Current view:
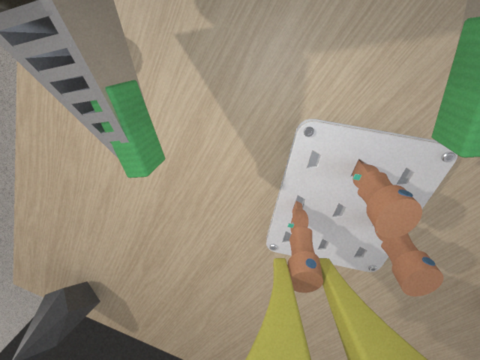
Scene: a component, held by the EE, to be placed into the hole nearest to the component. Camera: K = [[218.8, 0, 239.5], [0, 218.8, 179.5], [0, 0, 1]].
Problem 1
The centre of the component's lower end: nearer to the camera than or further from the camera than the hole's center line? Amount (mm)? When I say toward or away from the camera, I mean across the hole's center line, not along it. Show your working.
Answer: Leading end at (297, 206), hole at (299, 203)
Gap along the axis ≈ 0.7 mm
Pushed straight in, it lands at (297, 205)
Its miss has a component of 1.6 px further from the camera
Scale that way ≈ 1.32 px/mm
Offset = 1.6 / 1.32 = 1.2 mm
Answer: further, 1.2 mm

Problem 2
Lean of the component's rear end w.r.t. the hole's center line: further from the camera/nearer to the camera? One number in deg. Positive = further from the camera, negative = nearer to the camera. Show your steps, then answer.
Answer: If it were straight, the component would be seen about 36° from end-on
It's seen about 44° from end-on
Its rear end leans 44 - 36 = 8° further from the camera, so its leading end points nearer to the camera
Answer: 8

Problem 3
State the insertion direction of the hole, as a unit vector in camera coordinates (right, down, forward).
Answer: [0.14, -0.48, 0.86]

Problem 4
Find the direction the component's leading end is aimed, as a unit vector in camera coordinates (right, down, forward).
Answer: [0.13, -0.61, 0.78]

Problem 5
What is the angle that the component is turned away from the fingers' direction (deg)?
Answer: 12°

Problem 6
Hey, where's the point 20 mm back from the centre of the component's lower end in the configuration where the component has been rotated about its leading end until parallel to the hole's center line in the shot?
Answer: (300, 227)
